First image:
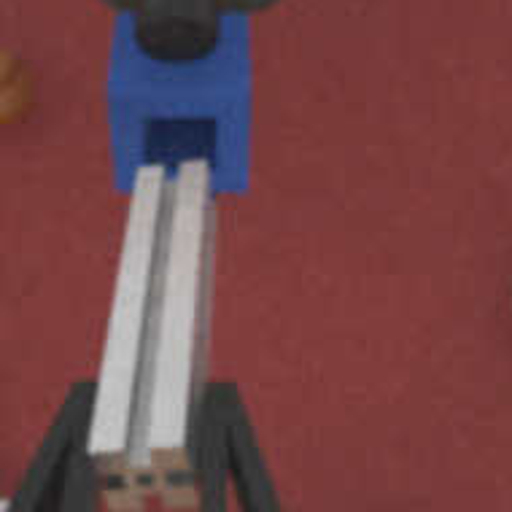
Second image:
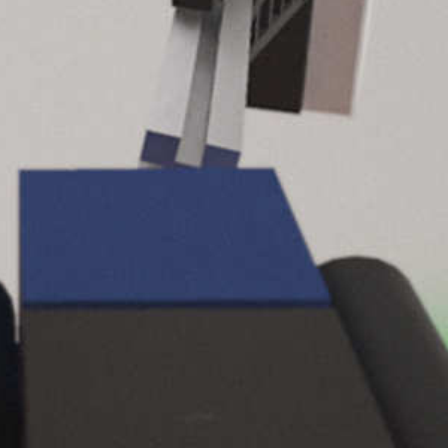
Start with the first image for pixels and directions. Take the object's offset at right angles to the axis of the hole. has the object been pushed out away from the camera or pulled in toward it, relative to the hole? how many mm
pulled in toward the camera, 6 mm
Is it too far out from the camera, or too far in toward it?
Too far in toward the camera, 6 mm.
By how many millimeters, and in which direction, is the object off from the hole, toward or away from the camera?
6 mm toward the camera
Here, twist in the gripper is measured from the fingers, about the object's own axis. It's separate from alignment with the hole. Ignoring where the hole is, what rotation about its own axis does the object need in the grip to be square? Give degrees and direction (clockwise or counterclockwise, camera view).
9° clockwise
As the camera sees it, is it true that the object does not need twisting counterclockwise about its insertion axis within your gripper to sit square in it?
Yes
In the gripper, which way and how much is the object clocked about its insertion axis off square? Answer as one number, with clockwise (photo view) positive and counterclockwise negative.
-9°
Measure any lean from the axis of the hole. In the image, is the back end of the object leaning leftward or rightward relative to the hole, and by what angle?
Leftward, 3°
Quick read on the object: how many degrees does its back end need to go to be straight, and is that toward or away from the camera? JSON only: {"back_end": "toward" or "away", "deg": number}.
{"back_end": "away", "deg": 12}
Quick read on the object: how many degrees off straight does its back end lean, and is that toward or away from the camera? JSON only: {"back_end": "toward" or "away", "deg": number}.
{"back_end": "toward", "deg": 12}
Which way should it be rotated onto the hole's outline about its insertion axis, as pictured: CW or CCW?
CW
